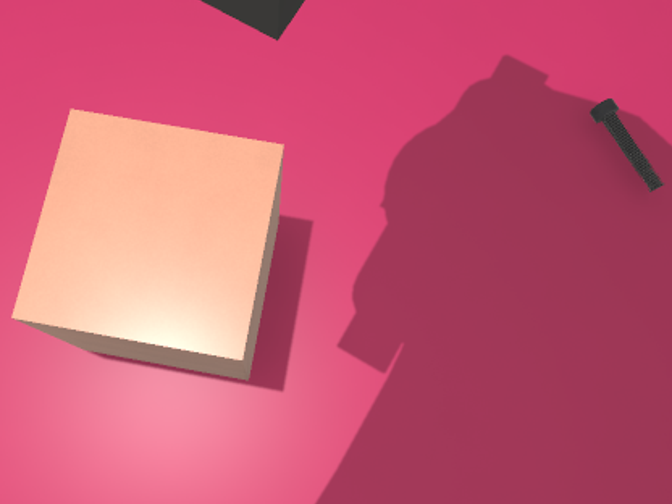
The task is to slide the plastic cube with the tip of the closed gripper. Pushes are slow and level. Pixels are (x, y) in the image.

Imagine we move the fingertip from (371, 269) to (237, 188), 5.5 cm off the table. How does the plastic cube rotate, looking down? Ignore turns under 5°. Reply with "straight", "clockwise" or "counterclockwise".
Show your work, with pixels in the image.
In the image, it goes mostly left.
The center of mass is at (170, 261). Projected to the push's height, it's at (158, 238).
The push's line passes above the center of mass.
Pushing left, above the center of mass, turns it counterclockwise.
Answer: counterclockwise
